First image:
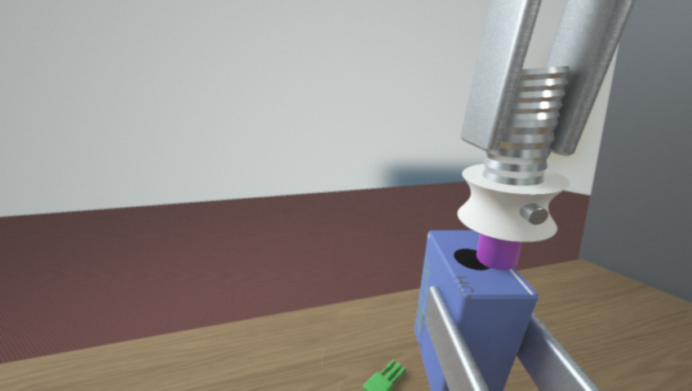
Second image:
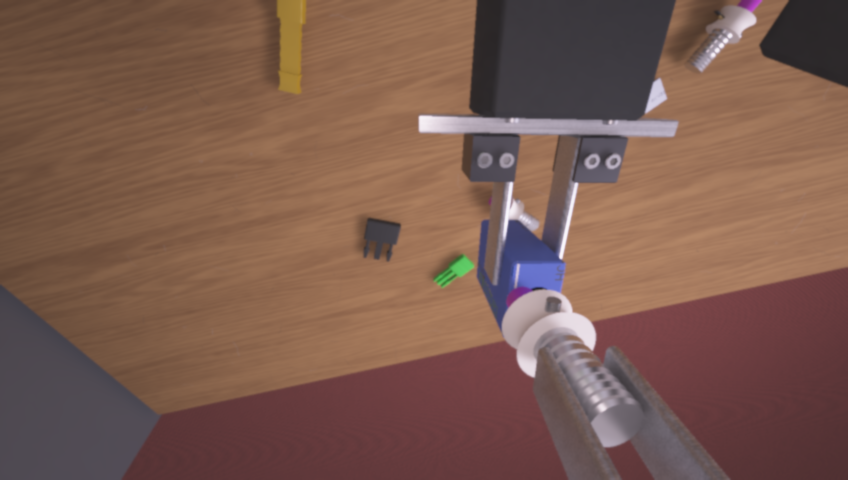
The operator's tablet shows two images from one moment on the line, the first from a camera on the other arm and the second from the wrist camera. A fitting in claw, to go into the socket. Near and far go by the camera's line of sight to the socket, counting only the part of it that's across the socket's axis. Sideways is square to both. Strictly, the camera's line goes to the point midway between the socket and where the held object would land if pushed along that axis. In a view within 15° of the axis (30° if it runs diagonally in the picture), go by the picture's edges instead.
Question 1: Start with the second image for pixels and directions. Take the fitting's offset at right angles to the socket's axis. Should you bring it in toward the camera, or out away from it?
Out away from it
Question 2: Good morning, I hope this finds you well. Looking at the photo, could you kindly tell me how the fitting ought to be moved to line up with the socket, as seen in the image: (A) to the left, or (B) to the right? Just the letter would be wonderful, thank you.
B
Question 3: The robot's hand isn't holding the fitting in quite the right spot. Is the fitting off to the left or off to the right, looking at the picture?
It's off to the left.
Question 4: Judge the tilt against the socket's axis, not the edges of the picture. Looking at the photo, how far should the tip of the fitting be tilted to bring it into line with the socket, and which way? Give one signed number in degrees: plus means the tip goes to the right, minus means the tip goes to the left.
3°
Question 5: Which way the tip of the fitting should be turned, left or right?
It should be turned to the right.
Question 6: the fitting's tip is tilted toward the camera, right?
yes
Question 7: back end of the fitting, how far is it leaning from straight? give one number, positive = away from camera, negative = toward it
+2°
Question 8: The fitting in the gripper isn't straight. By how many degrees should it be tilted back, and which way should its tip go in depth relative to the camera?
2°, tip away from the camera
